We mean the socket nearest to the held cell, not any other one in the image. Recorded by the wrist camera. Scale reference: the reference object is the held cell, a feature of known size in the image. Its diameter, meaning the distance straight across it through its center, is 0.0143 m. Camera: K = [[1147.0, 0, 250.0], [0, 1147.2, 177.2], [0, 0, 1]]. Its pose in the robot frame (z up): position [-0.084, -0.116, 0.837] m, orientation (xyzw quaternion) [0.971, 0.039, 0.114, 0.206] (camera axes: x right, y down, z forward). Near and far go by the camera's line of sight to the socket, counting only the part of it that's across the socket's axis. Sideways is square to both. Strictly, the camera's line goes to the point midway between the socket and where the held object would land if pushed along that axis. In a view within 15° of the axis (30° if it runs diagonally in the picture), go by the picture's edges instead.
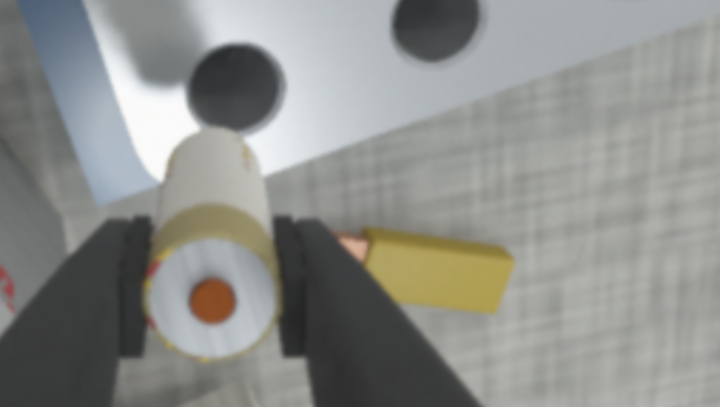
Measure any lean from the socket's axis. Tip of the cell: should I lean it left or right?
Left.

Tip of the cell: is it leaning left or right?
Right.

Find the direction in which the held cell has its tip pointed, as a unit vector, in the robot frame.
[0.19, -0.15, -0.97]

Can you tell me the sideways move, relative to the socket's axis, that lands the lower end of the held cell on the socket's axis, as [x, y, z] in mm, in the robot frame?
[7.1, 5.2, 0.0]

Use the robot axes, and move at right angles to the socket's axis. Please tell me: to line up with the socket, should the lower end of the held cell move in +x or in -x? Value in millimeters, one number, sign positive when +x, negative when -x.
7

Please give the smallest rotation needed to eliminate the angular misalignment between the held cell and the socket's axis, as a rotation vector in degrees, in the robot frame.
[9, 11, 0]

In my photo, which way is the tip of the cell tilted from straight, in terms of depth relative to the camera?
Away from the camera

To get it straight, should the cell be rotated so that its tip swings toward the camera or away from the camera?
Toward the camera

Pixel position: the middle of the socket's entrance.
(235, 91)

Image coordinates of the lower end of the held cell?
(212, 175)

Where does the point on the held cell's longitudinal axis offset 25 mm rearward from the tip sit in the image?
(212, 226)

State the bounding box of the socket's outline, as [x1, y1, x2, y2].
[189, 47, 280, 134]

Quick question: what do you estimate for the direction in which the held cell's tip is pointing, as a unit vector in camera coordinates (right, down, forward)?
[-0.03, -0.26, 0.97]

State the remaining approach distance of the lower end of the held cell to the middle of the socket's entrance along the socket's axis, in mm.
22 mm

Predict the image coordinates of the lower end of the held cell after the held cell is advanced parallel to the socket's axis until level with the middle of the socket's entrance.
(188, 119)

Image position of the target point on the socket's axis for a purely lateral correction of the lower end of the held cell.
(265, 143)
